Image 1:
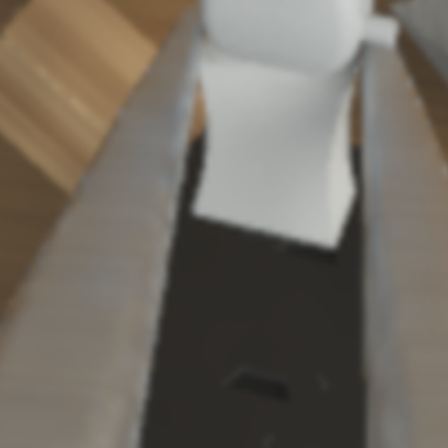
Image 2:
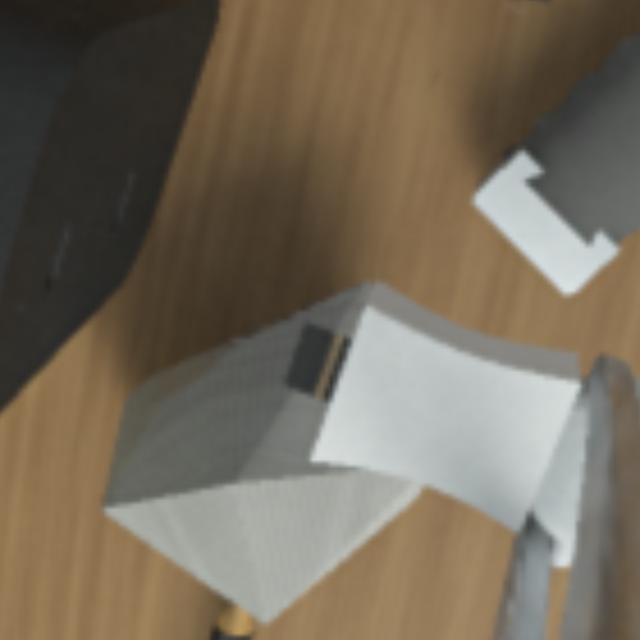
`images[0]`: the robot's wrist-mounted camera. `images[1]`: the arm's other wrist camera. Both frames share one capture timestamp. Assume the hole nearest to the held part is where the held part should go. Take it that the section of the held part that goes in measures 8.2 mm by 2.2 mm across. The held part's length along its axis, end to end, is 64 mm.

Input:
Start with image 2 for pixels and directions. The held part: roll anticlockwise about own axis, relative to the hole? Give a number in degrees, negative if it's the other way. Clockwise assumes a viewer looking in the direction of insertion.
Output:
0
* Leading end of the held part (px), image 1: (272, 234)
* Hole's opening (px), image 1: (260, 383)
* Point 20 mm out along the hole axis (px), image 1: (266, 284)
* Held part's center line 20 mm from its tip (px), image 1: (279, 119)
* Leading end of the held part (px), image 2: (295, 350)
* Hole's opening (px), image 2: (58, 254)
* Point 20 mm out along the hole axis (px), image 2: (217, 317)
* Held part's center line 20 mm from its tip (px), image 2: (460, 410)
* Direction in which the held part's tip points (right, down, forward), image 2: [-0.93, -0.35, -0.13]
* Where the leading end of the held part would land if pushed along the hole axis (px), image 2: (57, 258)
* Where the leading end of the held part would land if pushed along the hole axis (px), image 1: (262, 385)
